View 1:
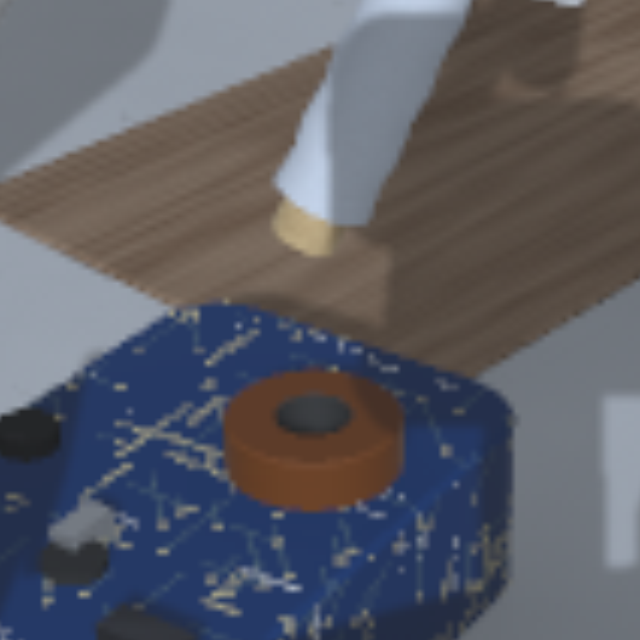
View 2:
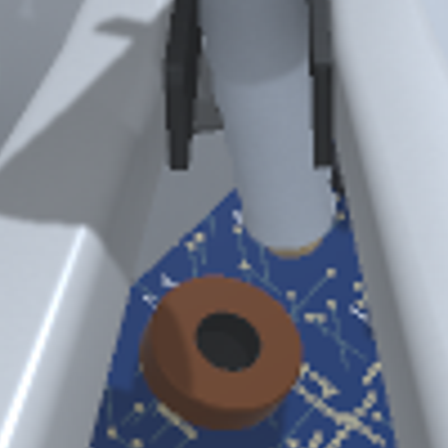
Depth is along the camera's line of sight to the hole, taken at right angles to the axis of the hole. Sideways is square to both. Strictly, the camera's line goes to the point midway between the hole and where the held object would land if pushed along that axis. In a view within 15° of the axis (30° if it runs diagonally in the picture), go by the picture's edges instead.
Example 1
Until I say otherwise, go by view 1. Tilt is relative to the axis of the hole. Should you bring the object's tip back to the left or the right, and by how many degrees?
The right, 24.4°
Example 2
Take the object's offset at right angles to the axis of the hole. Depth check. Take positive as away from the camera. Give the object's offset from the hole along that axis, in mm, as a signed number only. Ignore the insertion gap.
-3
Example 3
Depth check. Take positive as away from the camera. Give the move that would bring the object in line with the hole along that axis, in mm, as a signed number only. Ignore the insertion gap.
+3
